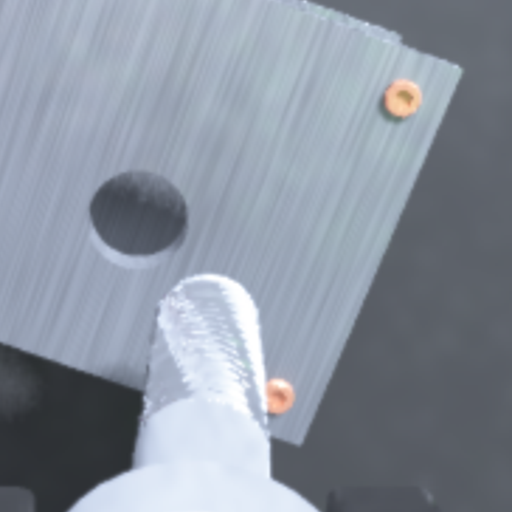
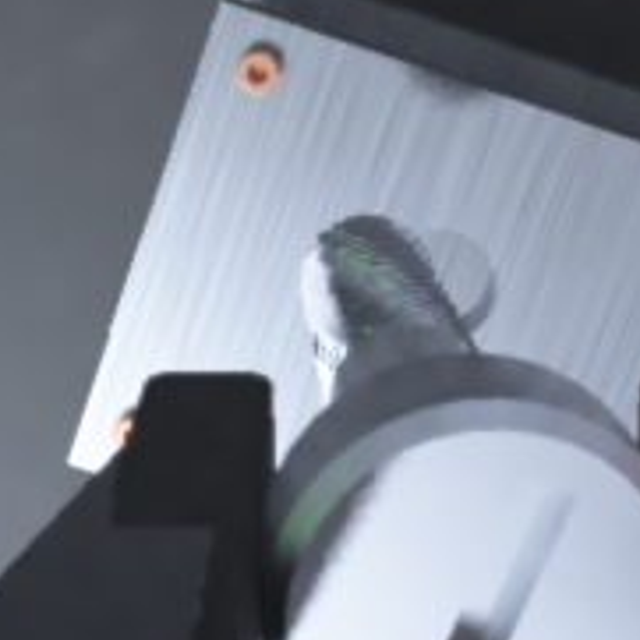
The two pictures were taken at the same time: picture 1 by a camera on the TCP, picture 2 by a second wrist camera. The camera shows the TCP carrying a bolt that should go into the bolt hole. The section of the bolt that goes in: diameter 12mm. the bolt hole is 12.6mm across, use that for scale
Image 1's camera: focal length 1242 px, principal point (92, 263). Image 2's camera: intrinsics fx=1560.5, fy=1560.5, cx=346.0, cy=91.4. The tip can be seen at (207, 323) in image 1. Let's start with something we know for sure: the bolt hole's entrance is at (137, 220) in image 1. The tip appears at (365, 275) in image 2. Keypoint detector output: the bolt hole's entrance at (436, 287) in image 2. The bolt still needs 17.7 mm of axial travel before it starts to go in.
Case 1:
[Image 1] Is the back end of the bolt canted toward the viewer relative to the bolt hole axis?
No

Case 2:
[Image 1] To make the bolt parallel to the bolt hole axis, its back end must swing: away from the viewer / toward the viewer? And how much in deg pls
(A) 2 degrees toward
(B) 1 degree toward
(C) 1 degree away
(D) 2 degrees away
A

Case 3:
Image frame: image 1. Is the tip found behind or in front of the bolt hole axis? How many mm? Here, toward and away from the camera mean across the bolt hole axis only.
Behind, 8 mm

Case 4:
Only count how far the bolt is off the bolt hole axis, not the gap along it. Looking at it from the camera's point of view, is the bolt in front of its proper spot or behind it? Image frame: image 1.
behind
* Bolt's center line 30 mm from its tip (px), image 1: (202, 445)
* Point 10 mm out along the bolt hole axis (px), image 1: (136, 241)
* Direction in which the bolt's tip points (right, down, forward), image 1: [0.10, -0.31, 0.94]
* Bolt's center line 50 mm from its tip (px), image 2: (447, 509)
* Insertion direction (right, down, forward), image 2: [-0.03, -0.20, 0.98]
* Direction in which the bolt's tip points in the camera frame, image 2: [-0.08, -0.16, 0.98]
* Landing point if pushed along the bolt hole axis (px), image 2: (357, 220)
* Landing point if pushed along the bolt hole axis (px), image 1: (201, 277)
